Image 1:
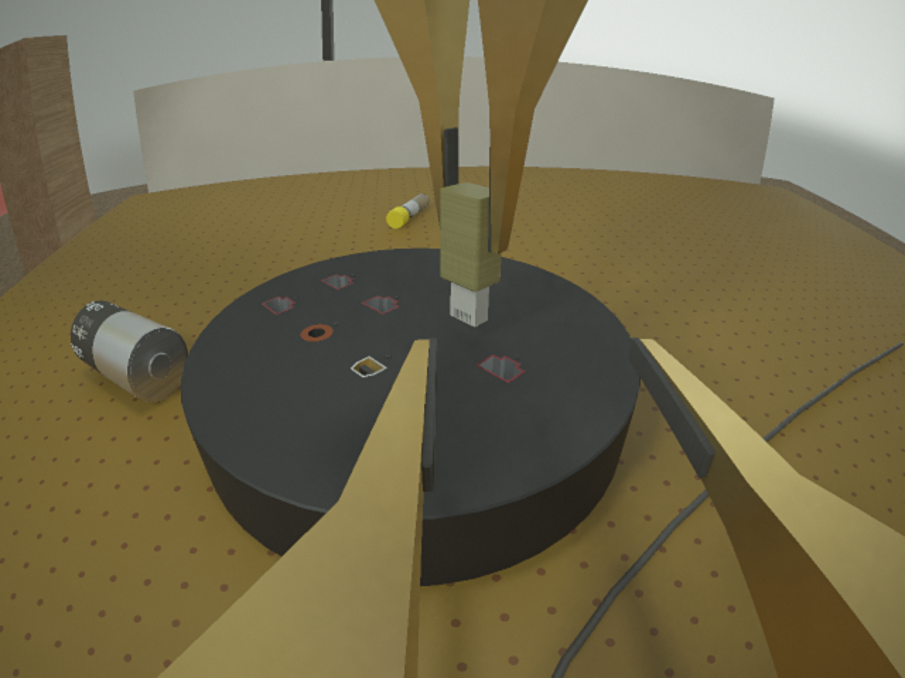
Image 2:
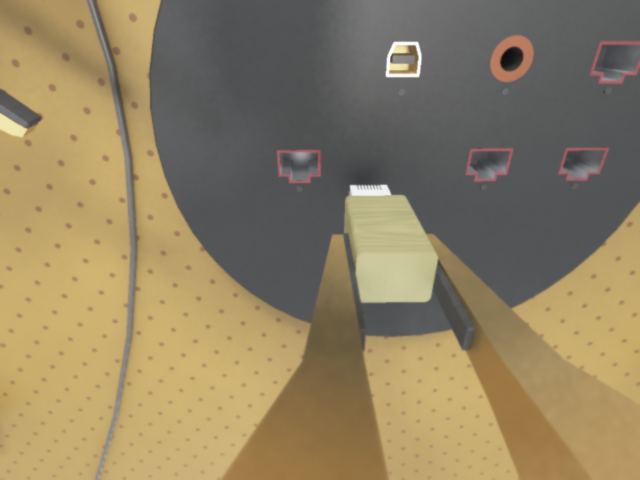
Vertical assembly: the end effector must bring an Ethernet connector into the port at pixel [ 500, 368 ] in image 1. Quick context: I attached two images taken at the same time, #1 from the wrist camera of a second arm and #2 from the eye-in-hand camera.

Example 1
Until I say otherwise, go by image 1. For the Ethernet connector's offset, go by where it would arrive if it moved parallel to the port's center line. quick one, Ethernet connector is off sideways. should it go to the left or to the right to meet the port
to the right
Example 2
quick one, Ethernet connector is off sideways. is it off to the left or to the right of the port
to the left
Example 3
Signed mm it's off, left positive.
11.5 mm
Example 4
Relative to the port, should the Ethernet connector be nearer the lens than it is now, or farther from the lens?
Nearer
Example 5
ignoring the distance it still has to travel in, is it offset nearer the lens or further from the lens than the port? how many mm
further from the lens, 20.4 mm
